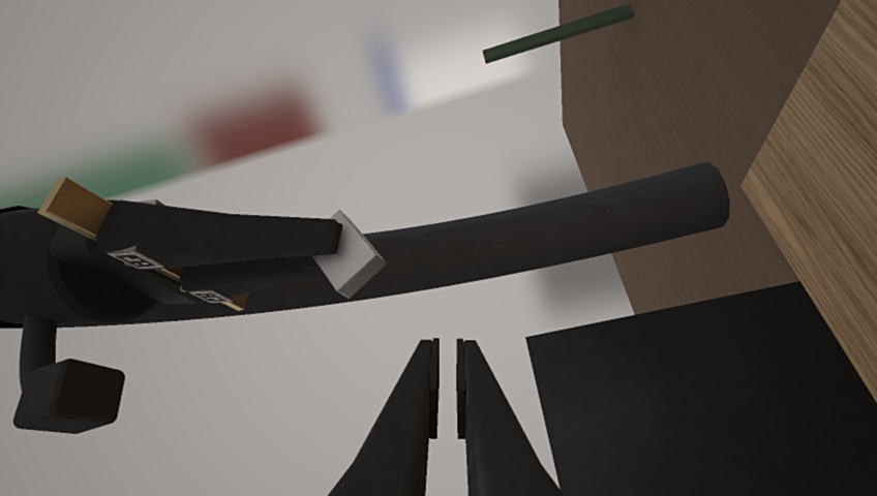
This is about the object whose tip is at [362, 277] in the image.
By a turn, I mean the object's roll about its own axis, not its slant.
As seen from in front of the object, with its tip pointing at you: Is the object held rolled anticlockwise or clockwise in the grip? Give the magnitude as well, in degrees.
4° anticlockwise
